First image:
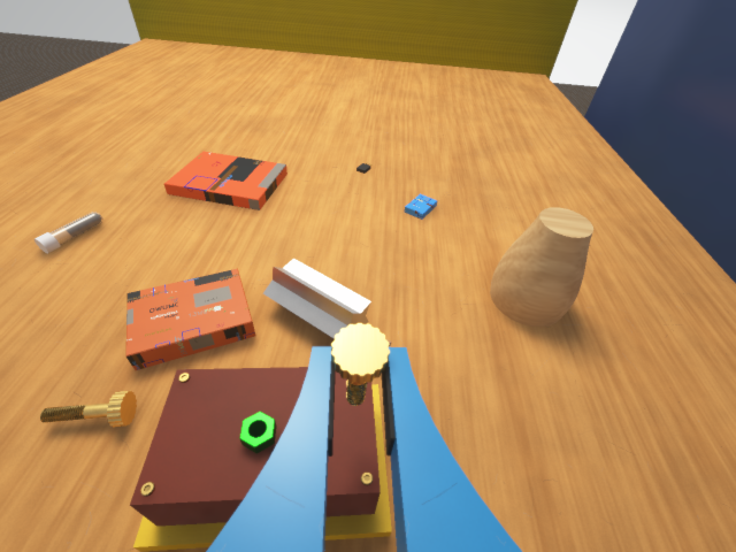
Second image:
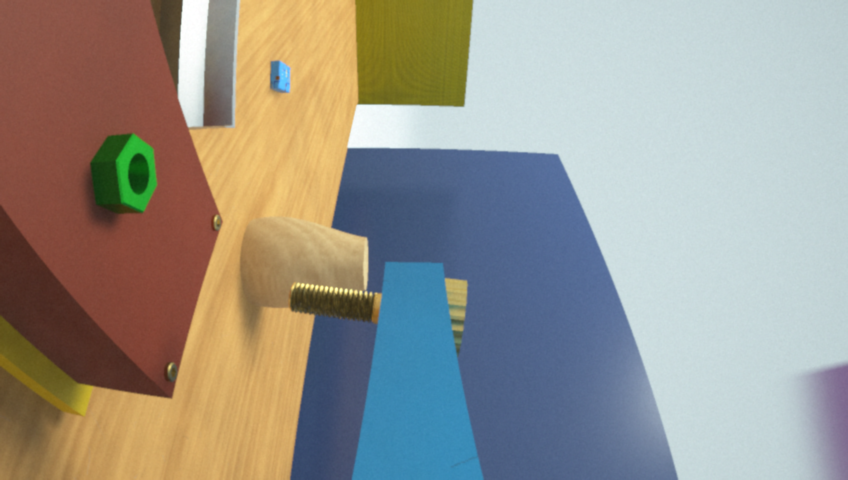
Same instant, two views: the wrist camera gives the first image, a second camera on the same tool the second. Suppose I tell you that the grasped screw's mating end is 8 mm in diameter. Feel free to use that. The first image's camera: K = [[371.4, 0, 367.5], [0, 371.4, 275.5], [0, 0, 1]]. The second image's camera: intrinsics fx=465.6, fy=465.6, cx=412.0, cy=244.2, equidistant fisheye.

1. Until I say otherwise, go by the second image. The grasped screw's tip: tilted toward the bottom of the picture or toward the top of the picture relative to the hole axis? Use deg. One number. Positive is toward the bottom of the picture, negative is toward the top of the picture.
-6

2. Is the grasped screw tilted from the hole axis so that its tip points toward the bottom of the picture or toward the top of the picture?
up

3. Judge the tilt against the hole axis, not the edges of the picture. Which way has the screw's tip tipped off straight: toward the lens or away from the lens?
Away from the lens, by 5°.

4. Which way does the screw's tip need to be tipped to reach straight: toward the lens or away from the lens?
Toward the lens, by 5°.

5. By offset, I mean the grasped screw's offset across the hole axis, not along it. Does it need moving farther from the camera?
No.

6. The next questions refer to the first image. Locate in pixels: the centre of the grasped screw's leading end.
x=355, y=397

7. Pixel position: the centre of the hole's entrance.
x=257, y=428

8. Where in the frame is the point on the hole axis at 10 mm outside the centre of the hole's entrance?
x=254, y=418

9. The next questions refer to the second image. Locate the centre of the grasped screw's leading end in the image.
x=293, y=296

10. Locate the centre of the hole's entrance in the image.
x=139, y=173

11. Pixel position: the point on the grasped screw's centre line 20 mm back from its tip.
x=368, y=307

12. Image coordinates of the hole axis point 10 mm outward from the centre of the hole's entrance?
x=180, y=172

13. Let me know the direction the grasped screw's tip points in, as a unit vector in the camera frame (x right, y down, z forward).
[-0.99, -0.11, 0.07]

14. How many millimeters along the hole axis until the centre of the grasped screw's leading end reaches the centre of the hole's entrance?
25.7 mm

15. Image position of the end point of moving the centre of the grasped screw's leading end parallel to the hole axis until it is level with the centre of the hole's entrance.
x=203, y=293

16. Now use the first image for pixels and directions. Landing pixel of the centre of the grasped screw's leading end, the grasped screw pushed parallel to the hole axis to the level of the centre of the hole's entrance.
x=353, y=424
